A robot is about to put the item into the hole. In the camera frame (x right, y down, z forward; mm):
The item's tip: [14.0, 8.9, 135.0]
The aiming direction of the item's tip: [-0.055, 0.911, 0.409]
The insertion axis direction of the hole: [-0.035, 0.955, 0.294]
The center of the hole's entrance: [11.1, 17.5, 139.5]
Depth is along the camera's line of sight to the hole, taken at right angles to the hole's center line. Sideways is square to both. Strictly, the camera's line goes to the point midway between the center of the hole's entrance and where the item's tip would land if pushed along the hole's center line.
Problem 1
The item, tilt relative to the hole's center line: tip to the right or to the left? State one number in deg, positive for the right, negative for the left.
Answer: -1.9
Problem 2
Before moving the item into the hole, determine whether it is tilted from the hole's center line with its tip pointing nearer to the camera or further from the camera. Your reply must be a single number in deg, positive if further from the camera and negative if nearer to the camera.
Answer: 6.9
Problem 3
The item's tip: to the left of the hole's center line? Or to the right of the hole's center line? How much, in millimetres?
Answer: Right, 2.8 mm
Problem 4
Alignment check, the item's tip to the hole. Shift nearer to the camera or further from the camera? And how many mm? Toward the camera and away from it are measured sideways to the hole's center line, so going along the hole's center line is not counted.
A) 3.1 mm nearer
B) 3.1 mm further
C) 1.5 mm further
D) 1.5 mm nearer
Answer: C
